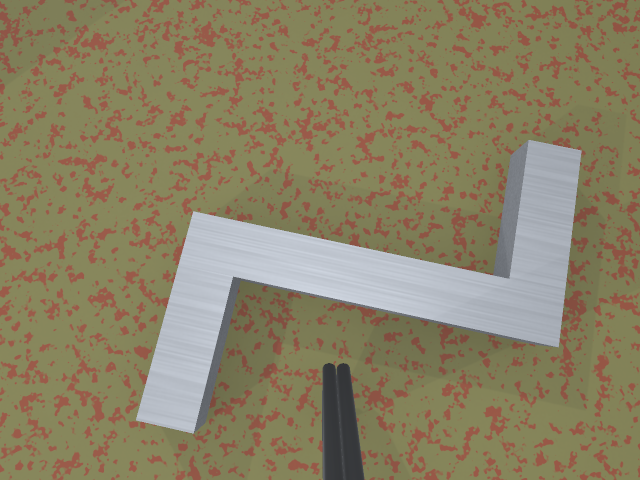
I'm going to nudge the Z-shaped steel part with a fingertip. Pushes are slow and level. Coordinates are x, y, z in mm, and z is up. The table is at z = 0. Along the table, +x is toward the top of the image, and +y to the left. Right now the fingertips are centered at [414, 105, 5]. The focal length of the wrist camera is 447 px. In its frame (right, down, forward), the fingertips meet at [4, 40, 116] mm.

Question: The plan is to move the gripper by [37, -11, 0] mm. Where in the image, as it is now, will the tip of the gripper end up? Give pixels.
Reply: [373, 252]

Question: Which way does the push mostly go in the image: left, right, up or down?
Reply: up

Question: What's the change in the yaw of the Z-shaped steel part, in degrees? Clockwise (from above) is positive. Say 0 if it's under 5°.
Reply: 0
